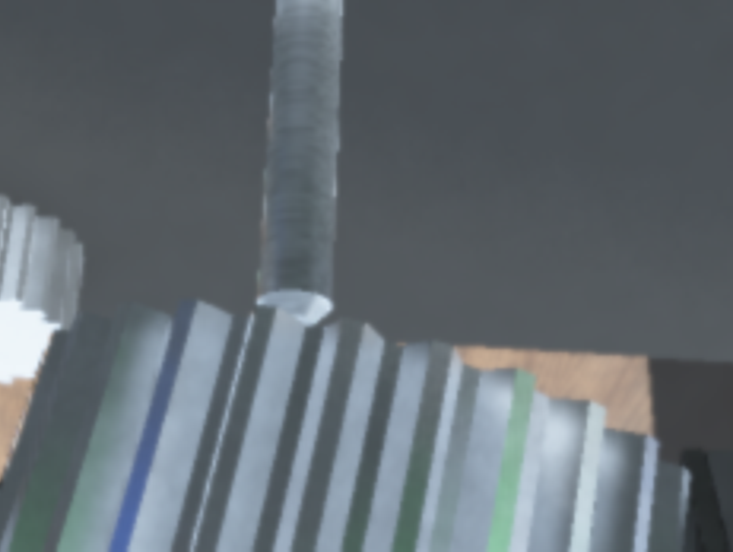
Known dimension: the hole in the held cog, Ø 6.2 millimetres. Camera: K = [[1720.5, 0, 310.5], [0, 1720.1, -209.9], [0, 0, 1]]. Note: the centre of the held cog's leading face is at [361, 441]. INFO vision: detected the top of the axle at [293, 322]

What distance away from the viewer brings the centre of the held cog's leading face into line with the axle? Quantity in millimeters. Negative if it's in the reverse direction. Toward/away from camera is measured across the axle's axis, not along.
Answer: -0.4
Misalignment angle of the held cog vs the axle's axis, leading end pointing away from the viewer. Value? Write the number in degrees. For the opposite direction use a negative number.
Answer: -0.8
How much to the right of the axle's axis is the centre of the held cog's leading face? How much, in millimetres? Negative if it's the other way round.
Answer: 5.6
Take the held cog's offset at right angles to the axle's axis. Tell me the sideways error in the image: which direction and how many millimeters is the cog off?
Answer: Right, 5.6 mm
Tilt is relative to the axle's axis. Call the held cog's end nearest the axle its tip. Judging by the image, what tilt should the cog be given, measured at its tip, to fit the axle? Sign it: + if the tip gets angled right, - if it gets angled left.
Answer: -10.8°
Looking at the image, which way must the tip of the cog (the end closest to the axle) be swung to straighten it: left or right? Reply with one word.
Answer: left
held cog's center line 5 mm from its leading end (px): [347, 509]
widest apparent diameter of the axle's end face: 39 px
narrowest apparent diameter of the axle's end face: 14 px
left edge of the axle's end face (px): [274, 321]
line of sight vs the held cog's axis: 73.8°
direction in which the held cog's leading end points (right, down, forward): [0.23, -0.78, 0.59]
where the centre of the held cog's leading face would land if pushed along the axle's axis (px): [364, 327]
